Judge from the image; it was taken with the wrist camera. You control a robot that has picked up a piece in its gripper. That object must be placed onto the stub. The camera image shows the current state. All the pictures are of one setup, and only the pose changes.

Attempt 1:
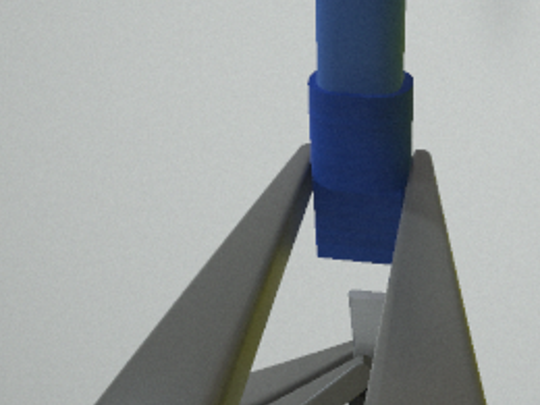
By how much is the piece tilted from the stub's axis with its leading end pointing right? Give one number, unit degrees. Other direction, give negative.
-2

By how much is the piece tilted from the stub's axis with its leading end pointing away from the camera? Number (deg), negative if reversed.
-8

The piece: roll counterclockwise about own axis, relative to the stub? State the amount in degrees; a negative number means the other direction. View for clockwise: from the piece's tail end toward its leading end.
0

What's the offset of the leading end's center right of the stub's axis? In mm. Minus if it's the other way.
-1.5

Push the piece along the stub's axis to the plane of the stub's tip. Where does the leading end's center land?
[366, 292]

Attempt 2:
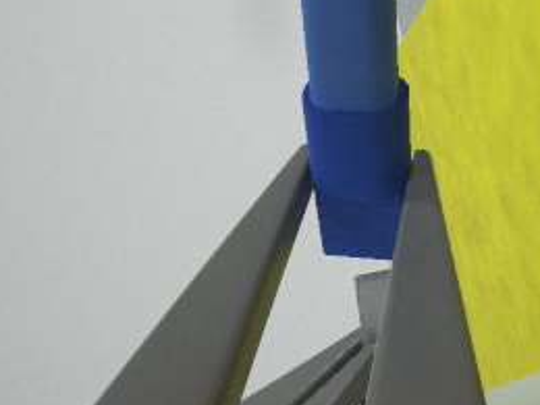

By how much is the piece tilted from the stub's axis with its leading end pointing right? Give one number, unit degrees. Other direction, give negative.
0

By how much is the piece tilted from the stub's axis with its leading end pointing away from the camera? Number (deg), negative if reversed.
1

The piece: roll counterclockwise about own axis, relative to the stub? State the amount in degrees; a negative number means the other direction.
-22

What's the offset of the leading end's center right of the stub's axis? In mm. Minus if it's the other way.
-1.7

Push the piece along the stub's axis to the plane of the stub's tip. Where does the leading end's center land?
[371, 273]

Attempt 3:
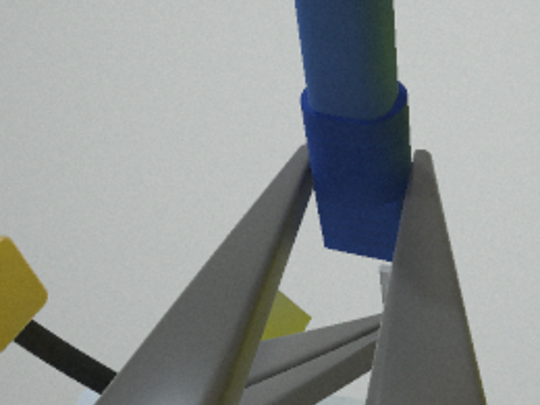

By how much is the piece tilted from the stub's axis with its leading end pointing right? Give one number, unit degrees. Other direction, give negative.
1

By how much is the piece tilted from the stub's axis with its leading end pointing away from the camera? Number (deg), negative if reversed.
3

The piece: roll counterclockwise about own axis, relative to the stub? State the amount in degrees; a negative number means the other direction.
3

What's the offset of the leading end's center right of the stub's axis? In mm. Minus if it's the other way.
-6.8

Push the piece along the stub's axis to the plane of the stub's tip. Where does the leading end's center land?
[377, 301]

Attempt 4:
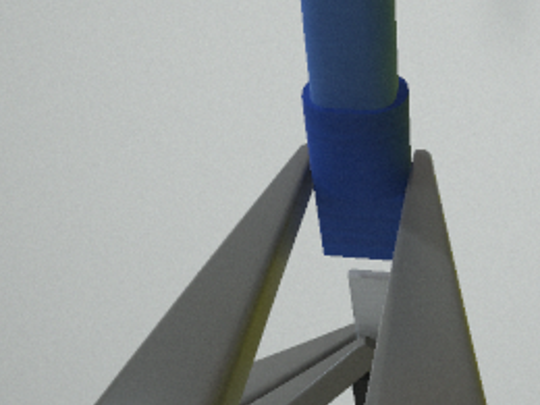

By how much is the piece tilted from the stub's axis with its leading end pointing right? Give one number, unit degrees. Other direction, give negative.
0

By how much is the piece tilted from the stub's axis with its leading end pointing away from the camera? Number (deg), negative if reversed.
0

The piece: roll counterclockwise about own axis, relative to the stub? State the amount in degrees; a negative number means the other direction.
0

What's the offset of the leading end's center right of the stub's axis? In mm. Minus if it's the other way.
0.0

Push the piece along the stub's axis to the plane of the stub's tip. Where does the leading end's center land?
[371, 274]

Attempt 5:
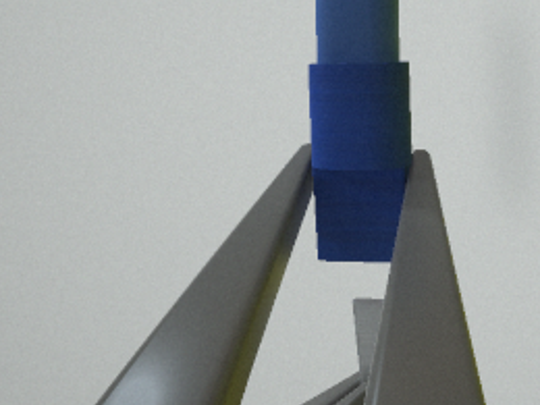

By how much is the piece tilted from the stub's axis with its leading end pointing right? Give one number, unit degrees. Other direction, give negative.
-1

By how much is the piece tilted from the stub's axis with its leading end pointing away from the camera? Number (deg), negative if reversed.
-15

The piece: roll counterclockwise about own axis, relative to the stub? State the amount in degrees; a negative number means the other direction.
0

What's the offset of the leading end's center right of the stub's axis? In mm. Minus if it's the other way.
-1.8

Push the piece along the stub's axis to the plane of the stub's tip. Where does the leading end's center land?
[370, 298]

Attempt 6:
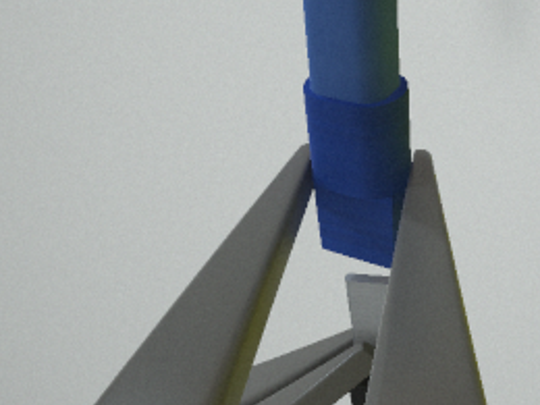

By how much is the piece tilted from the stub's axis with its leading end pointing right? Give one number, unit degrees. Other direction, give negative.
0

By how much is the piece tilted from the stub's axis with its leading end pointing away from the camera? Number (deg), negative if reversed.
-4

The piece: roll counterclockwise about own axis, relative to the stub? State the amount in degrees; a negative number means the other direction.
-18

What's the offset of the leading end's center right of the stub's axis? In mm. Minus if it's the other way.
0.5

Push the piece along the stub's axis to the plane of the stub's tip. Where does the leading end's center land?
[370, 272]

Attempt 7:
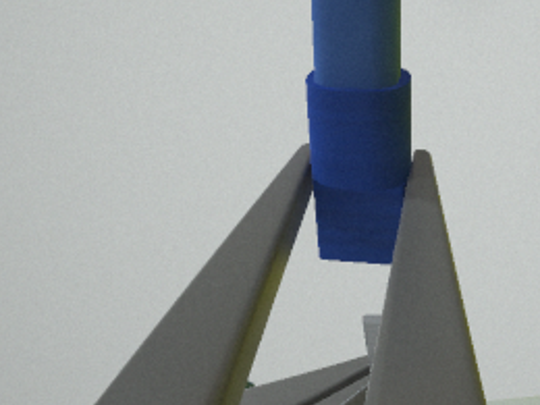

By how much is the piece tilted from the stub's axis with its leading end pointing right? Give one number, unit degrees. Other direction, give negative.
-3

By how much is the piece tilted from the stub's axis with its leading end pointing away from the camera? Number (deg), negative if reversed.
-14

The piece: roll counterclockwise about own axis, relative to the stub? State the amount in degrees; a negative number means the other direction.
-4

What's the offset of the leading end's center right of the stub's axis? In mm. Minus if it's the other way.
-2.8

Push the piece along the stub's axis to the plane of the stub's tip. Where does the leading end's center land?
[374, 319]

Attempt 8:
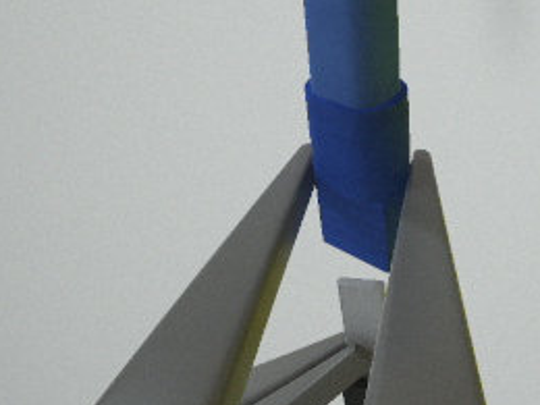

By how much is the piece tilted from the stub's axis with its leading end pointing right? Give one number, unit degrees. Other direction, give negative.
0

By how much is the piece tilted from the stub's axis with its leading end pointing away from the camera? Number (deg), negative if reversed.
-1

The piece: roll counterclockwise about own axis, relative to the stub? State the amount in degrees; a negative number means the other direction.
-29

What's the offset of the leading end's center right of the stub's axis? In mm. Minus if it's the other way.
2.7

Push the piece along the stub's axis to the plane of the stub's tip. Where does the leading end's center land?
[372, 283]
